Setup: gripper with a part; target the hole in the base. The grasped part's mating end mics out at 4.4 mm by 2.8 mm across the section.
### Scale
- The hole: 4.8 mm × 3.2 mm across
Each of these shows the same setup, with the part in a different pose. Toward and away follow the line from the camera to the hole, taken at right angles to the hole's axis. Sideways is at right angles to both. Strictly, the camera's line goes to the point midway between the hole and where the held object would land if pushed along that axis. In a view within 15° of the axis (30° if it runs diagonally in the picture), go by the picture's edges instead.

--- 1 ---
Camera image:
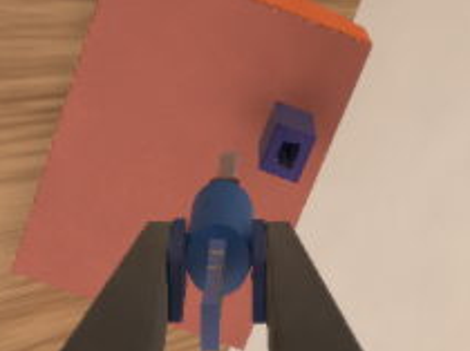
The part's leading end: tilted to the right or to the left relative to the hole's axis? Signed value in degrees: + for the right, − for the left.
1

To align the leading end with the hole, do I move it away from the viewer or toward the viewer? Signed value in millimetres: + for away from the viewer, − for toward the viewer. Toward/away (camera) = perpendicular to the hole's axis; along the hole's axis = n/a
-0.8

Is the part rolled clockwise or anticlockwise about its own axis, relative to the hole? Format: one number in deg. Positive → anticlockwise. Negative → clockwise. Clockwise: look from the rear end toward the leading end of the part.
20
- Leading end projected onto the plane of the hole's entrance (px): (228, 159)

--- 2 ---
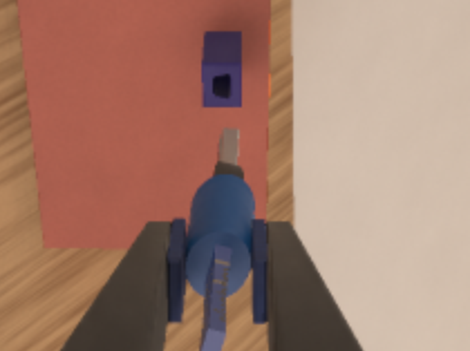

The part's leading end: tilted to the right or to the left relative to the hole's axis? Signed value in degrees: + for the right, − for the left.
1

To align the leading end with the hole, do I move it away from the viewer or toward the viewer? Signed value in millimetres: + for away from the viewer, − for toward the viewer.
0.1

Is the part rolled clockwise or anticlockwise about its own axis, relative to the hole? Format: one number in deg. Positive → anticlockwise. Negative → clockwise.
-14
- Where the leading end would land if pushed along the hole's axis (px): (230, 86)

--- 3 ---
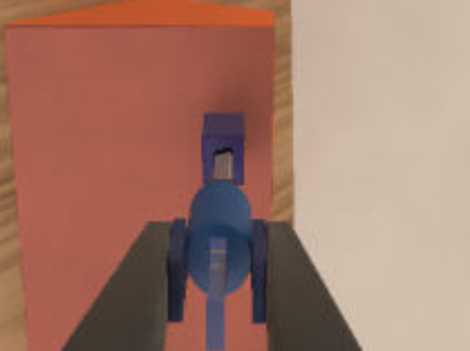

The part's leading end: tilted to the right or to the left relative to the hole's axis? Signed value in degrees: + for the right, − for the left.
0

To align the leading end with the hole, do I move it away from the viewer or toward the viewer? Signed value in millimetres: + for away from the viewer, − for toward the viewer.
0.0

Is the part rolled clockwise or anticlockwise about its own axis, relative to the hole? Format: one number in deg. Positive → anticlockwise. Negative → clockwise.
0
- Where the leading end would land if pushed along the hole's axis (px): (223, 161)

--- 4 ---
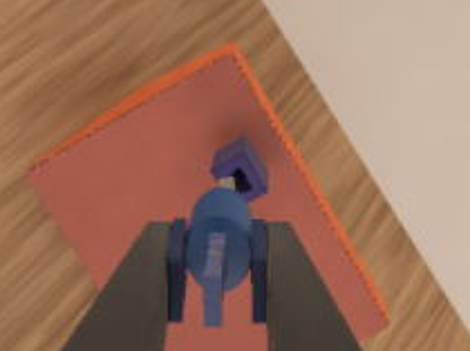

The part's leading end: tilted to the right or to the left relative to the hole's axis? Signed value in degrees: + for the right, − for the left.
-1

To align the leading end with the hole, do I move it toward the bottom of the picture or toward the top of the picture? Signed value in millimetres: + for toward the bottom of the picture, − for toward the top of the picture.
2.9

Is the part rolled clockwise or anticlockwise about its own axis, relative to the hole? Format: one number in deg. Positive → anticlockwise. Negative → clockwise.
-29
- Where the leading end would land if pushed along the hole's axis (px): (229, 166)

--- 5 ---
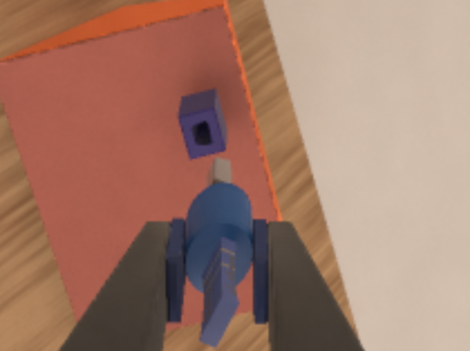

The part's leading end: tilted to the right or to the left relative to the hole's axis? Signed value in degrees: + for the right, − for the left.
-1

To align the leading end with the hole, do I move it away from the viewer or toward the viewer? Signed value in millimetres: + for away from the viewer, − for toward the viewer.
1.2

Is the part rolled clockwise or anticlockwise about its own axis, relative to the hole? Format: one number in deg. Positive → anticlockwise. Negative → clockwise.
-40
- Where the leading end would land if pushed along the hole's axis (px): (220, 129)

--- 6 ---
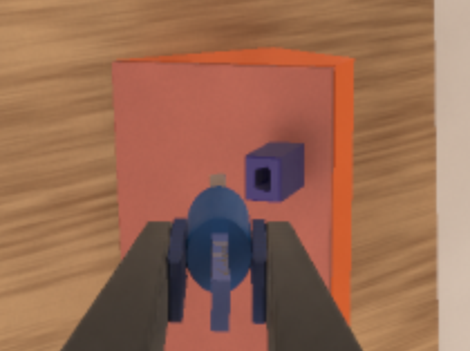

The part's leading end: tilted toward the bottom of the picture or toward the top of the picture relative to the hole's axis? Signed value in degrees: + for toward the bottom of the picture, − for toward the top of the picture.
-12

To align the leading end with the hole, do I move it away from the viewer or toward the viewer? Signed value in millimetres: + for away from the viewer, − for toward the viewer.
3.0

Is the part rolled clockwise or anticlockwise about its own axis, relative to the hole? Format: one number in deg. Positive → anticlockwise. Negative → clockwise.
-3
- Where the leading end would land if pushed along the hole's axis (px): (265, 157)

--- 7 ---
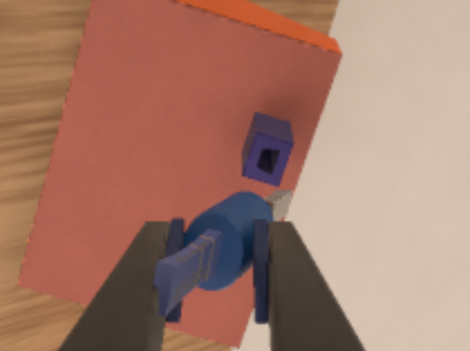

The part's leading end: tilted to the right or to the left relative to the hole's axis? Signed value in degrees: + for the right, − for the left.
14

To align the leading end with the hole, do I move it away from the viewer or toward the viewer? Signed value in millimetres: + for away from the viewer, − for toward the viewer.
-2.4

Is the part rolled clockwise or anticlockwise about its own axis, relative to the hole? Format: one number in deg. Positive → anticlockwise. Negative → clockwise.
7
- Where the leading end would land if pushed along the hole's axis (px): (278, 171)
